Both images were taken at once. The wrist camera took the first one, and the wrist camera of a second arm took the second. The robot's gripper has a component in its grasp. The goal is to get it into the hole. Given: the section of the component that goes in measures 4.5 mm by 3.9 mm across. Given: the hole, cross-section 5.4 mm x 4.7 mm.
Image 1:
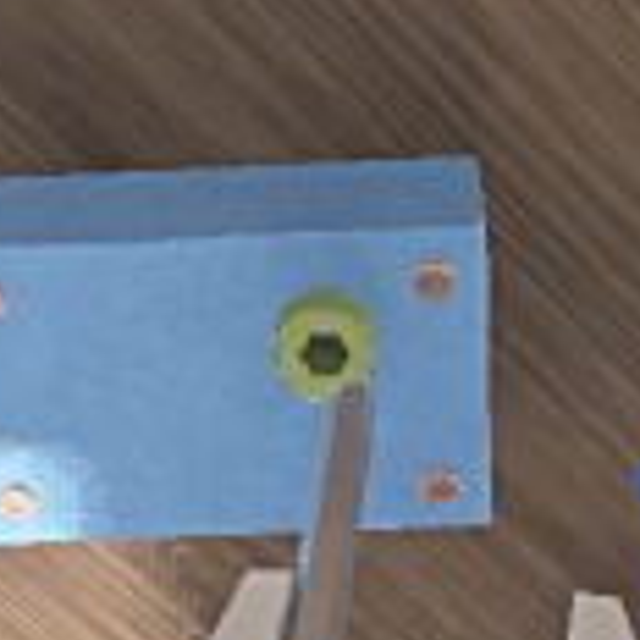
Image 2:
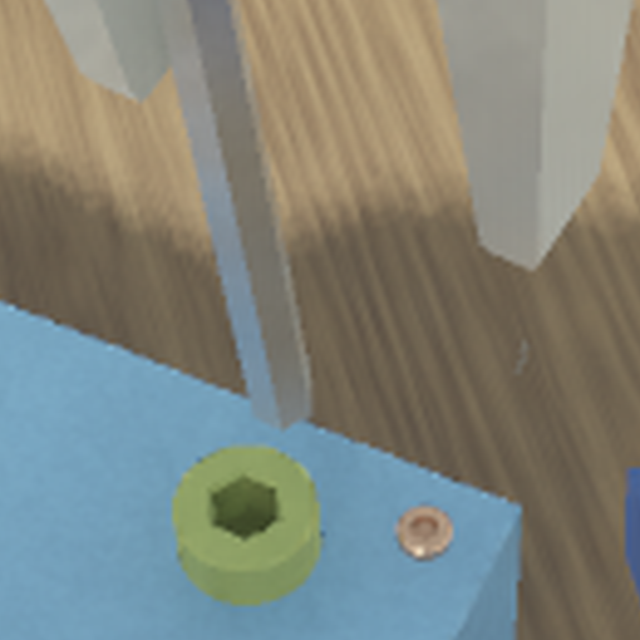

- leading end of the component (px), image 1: (354, 400)
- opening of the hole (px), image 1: (325, 355)
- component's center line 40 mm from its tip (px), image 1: (314, 625)
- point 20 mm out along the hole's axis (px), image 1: (317, 436)
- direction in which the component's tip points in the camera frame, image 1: [0.08, -0.51, 0.86]
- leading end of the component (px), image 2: (283, 404)
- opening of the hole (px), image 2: (244, 504)
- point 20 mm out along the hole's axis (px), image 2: (226, 352)
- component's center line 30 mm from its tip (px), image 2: (224, 128)
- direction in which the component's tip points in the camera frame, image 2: [0.11, 0.52, 0.85]
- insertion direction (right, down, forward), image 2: [0.04, 0.52, 0.85]
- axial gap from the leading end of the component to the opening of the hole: 14.3 mm
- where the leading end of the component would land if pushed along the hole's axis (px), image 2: (293, 510)
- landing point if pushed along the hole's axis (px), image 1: (357, 344)
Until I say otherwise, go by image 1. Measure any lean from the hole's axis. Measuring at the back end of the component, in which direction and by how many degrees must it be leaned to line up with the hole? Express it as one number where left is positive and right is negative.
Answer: -3°
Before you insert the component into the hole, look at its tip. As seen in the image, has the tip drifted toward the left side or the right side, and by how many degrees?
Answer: The right side, 3 degrees
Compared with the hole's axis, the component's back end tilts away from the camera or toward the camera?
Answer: away
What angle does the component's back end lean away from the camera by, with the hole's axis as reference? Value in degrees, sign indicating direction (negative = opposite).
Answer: 2
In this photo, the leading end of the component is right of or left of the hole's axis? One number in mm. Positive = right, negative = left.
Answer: 3.2
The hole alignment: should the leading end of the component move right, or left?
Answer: left
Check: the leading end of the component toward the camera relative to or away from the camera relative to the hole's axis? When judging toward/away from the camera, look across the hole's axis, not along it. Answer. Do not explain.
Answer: toward
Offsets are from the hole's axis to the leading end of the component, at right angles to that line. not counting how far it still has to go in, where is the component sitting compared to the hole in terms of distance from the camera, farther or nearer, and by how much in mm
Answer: nearer, 1.5 mm
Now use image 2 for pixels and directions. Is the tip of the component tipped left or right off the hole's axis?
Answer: right
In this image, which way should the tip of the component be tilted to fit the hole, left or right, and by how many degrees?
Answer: Left, 4 degrees
